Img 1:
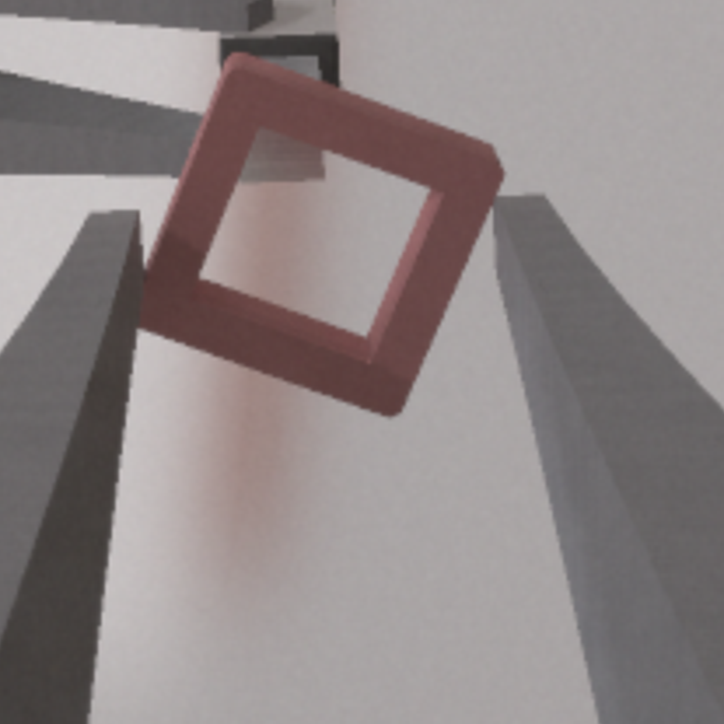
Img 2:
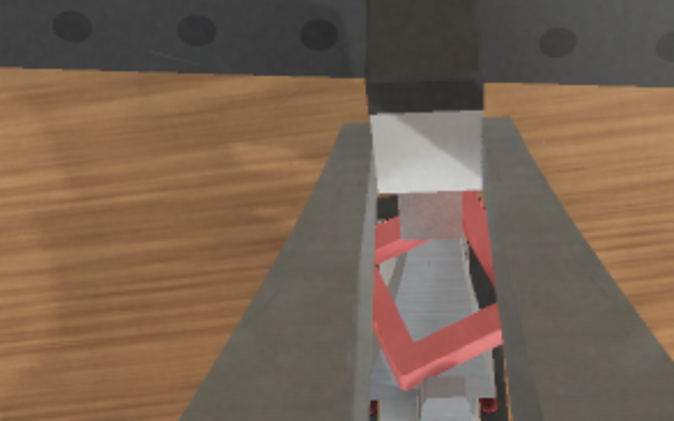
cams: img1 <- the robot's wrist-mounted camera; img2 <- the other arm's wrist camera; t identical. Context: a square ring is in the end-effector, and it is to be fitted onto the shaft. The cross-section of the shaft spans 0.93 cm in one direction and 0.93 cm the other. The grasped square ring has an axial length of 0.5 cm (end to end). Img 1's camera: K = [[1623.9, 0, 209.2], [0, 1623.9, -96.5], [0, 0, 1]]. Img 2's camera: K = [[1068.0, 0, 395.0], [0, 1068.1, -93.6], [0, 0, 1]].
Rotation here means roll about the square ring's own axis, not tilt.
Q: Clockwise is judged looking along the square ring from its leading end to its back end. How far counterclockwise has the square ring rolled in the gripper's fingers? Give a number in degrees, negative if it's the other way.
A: 24
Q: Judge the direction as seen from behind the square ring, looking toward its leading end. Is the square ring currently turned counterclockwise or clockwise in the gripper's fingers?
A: Clockwise
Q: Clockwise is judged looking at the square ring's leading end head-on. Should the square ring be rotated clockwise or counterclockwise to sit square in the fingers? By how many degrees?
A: Clockwise, 24°
